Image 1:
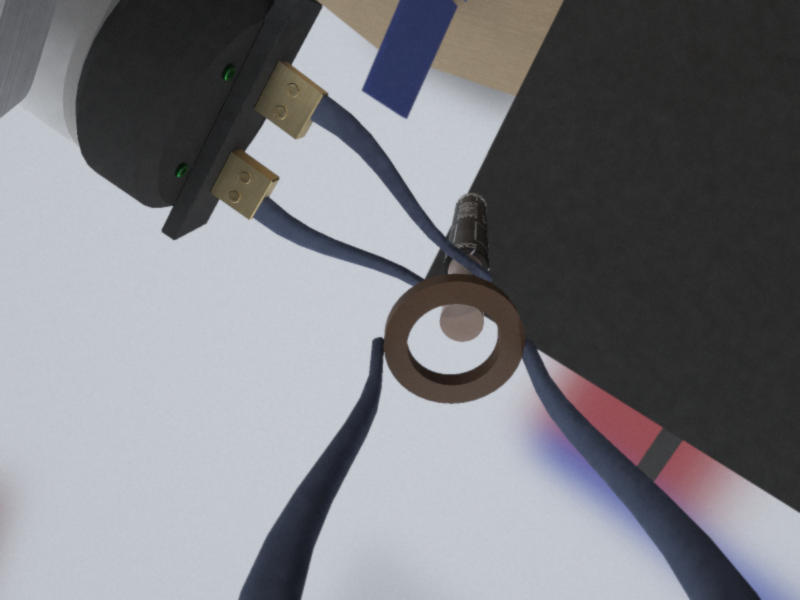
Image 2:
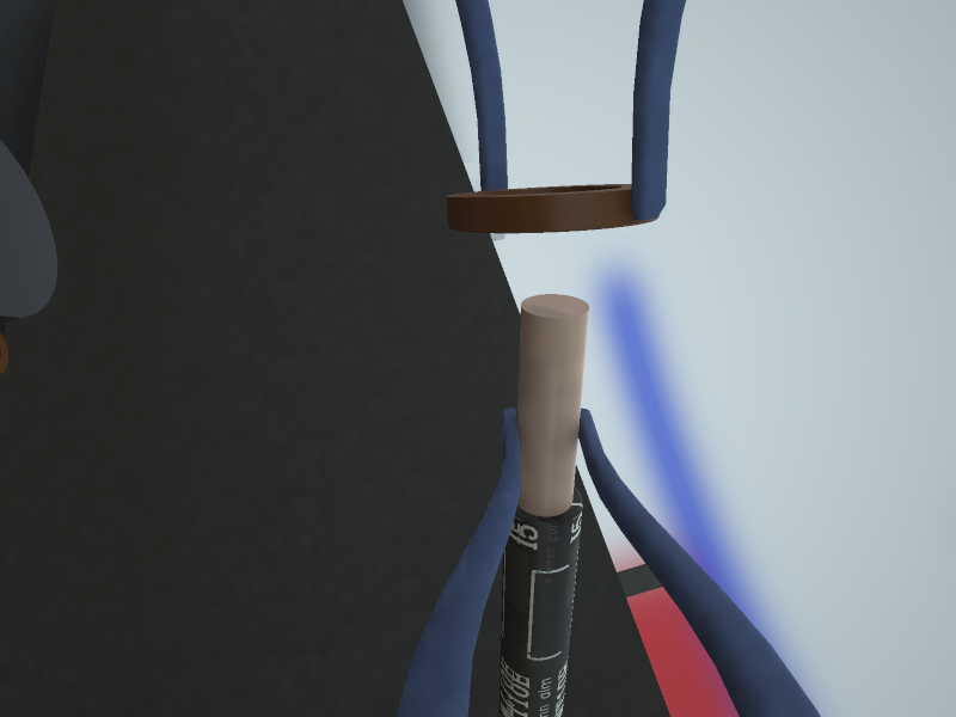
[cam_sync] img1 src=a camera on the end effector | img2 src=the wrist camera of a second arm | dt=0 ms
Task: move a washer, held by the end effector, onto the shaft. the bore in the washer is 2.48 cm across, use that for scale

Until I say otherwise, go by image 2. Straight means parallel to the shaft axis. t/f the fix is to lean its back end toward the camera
true
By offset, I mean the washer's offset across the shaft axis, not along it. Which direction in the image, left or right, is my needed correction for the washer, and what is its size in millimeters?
Right, 1.6 mm
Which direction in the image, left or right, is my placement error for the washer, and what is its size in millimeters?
Left, 1.6 mm
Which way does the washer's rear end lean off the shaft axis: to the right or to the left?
left
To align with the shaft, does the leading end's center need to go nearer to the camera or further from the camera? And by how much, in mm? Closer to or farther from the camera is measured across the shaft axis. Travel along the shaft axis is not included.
further, 4.3 mm
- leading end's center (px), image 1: x=452, y=336
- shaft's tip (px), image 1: x=461, y=322
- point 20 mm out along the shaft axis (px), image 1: x=459, y=354
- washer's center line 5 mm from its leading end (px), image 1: x=454, y=345
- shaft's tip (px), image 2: x=555, y=305
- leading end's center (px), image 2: x=551, y=221
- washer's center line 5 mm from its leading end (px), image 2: x=550, y=192
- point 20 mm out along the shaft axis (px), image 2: x=561, y=203
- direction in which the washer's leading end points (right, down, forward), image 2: [0.05, 0.95, 0.30]
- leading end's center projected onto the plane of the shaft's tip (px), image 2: x=546, y=313
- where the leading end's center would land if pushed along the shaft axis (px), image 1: x=455, y=309
